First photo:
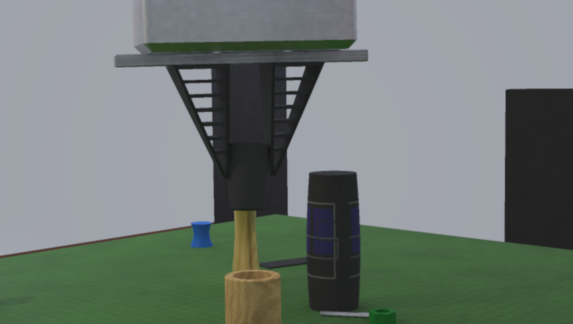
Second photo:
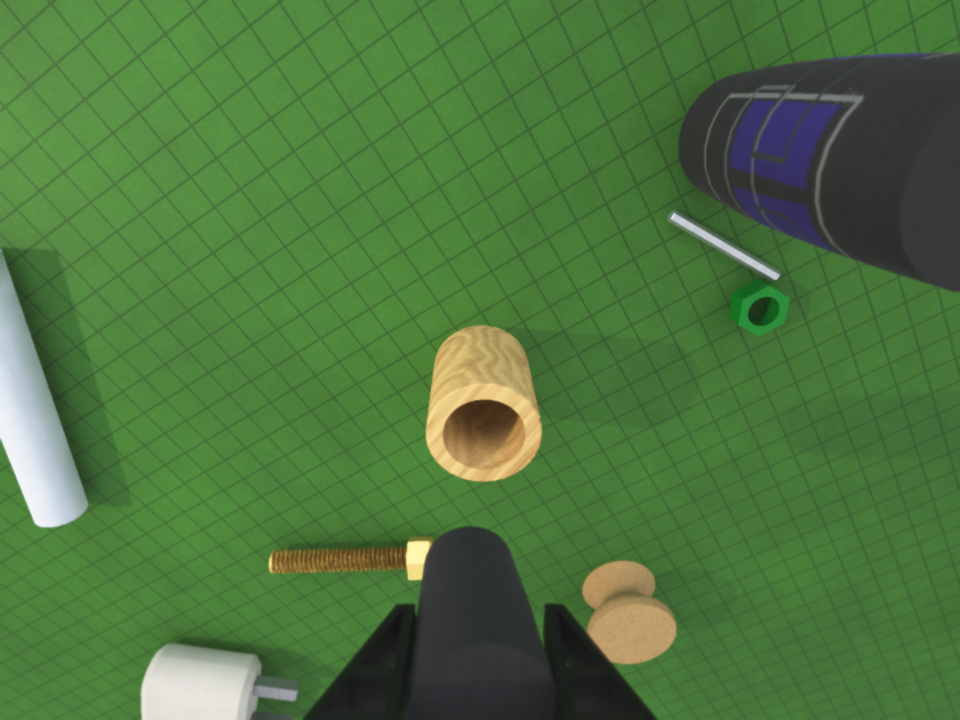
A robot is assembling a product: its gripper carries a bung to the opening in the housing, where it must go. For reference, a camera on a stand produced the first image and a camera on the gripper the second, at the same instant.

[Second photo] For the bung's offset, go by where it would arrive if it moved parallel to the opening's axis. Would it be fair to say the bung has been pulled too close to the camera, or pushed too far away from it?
pushed
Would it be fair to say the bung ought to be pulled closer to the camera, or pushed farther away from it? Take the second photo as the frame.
pulled
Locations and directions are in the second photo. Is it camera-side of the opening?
No.
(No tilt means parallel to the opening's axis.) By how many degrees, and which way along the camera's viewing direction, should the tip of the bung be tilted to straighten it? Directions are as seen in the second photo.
11° toward the camera
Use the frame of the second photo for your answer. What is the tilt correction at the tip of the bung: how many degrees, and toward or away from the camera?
11° toward the camera
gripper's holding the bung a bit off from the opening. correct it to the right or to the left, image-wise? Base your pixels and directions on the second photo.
to the right
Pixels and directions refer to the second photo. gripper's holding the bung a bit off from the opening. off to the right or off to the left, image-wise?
to the left
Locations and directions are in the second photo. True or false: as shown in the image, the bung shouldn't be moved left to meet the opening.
True
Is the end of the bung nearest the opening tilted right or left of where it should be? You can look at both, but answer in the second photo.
left
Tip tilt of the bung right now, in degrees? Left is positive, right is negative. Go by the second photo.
+4°
